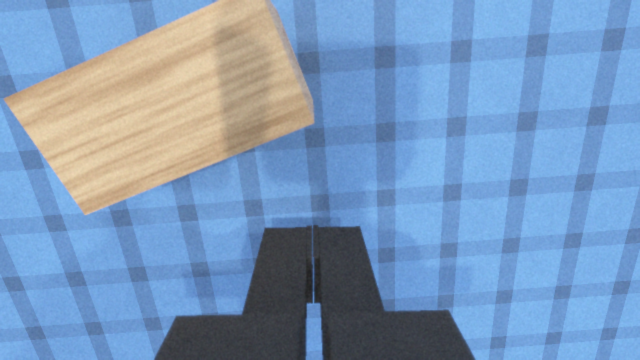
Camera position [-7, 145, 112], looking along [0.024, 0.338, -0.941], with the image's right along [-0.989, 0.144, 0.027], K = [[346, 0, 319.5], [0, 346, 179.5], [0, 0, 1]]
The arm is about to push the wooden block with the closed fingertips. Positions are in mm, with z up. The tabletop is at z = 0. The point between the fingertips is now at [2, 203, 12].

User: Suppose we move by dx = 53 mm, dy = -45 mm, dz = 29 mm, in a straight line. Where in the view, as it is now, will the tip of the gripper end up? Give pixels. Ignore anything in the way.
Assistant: [32, 165]

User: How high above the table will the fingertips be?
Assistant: 41 mm

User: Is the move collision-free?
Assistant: No.
